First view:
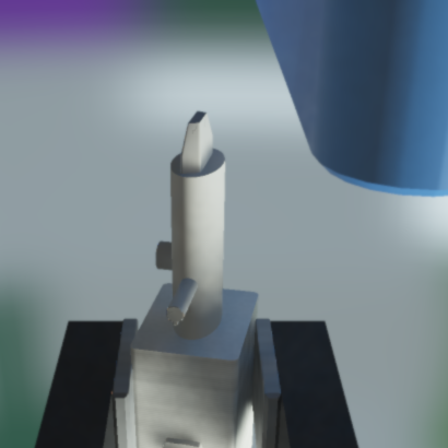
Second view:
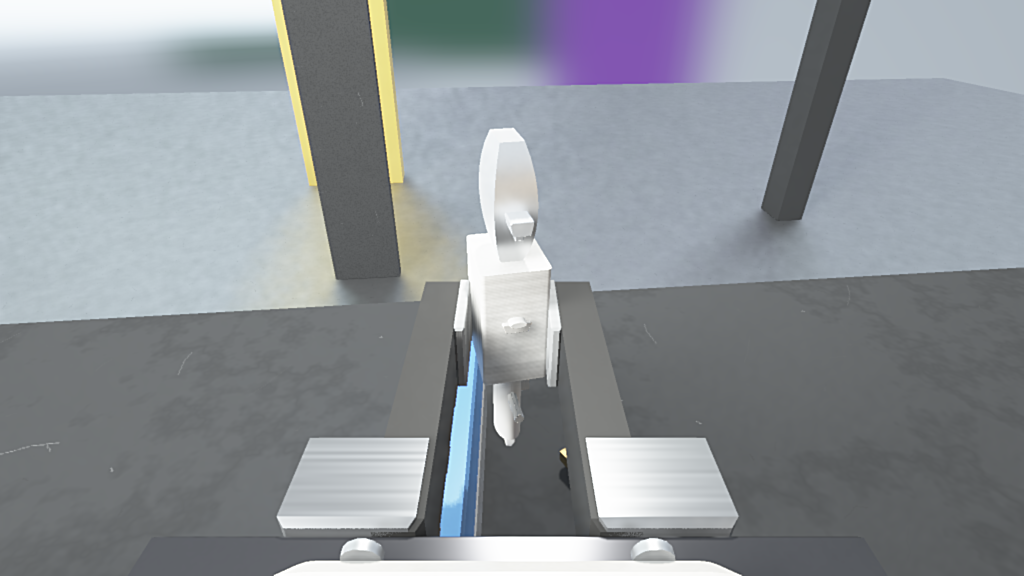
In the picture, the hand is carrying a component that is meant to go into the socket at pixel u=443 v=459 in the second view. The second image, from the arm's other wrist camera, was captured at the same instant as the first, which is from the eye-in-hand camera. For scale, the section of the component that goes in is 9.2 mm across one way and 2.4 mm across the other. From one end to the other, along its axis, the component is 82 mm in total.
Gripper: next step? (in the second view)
Turn the component 12 degrees clockwise, as seen from its back end. Shift the component 17.3 mm left and 1.8 mm closer to the camera. Then push it straight in.

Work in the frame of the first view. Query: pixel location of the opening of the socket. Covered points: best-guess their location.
[344, 87]

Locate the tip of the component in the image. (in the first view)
[197, 117]

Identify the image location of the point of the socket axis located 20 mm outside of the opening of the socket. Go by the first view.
[330, 244]

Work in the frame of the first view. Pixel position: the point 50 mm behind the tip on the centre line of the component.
[197, 437]

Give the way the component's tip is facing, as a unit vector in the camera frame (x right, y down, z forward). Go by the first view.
[0.00, -0.86, -0.52]

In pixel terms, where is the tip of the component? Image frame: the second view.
[507, 438]

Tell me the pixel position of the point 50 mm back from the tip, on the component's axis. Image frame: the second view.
[506, 279]

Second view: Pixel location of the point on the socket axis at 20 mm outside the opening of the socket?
[438, 405]

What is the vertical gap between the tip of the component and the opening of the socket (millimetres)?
4.5 mm

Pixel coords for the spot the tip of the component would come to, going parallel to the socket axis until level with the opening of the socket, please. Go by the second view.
[507, 450]

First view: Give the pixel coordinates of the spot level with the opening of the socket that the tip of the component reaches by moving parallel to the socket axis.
[197, 80]

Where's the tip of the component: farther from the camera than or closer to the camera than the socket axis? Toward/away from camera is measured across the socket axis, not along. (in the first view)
Farther

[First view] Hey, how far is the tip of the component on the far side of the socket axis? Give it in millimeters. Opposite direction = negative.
1.8
